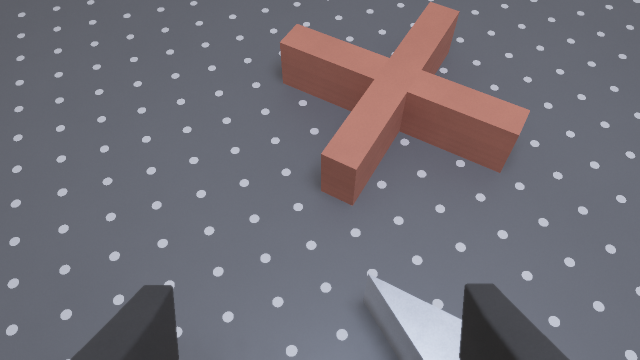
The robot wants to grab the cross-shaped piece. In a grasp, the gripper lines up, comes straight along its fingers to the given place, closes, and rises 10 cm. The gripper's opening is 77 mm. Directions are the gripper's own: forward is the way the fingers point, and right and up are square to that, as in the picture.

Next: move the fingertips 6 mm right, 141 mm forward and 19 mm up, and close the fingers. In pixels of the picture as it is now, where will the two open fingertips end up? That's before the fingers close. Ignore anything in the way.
(257, 148) and (402, 147)

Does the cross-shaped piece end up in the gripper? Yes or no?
Yes

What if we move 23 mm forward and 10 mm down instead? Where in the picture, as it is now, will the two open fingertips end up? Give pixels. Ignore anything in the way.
(197, 314) and (439, 312)
